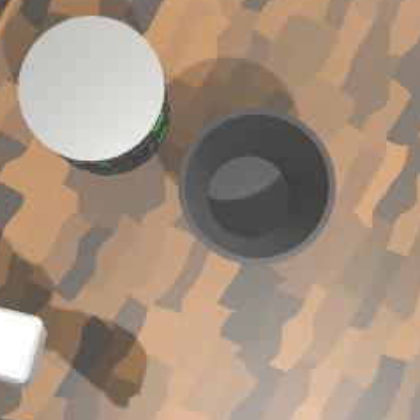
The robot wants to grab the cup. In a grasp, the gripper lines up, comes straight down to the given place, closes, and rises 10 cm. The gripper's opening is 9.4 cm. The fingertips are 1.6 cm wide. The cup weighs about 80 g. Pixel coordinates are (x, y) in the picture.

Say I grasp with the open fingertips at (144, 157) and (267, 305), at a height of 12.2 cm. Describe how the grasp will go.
The fingers miss it, and close on air.
